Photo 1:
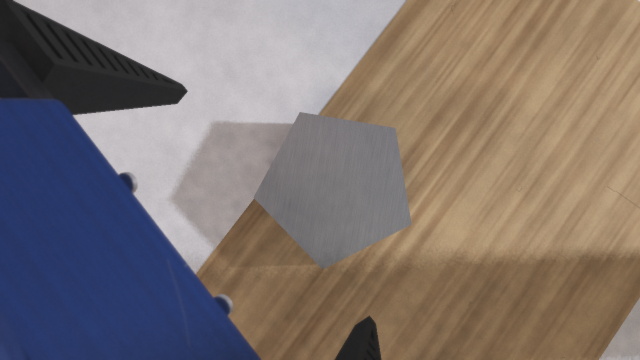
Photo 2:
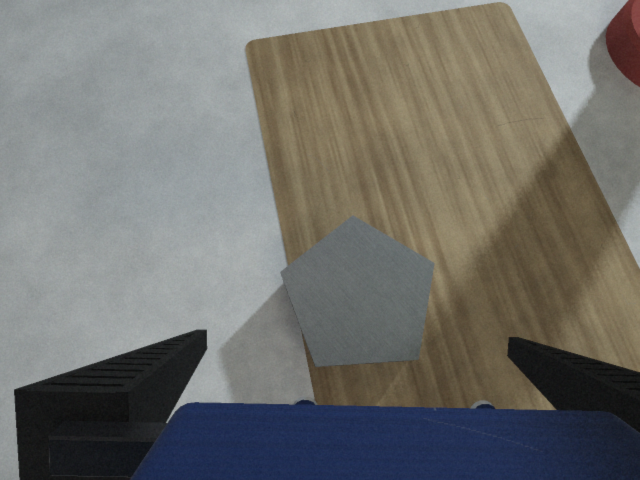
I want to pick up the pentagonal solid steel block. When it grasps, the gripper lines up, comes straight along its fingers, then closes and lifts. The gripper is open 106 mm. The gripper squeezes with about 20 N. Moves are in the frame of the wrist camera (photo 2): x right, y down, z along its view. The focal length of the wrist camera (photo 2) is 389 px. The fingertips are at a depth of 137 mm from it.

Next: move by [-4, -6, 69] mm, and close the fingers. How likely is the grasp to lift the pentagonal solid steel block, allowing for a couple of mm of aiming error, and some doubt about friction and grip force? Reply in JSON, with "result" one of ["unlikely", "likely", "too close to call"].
{"result": "too close to call"}
